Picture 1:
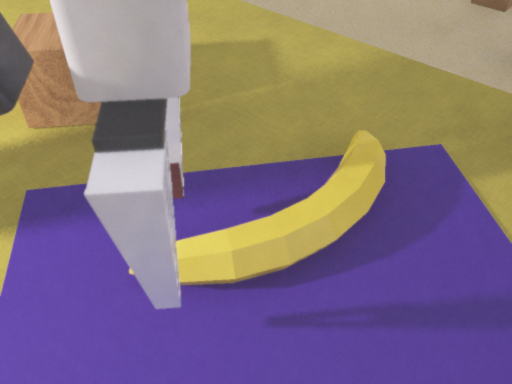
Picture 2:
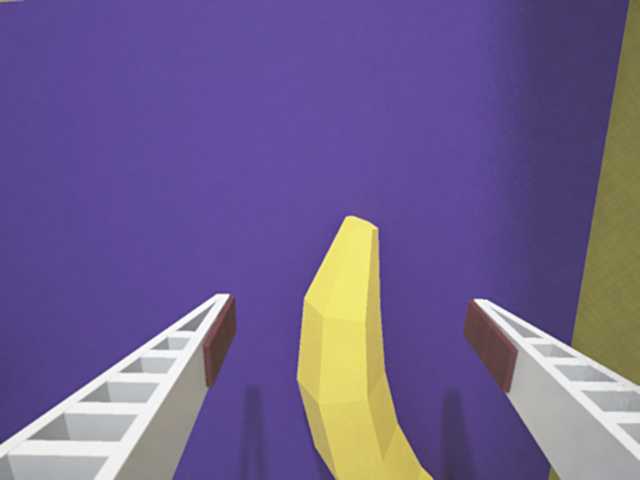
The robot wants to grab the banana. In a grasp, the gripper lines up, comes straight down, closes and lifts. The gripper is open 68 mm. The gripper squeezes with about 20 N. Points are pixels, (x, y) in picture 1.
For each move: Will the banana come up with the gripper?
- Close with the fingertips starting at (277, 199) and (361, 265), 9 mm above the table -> Yes.
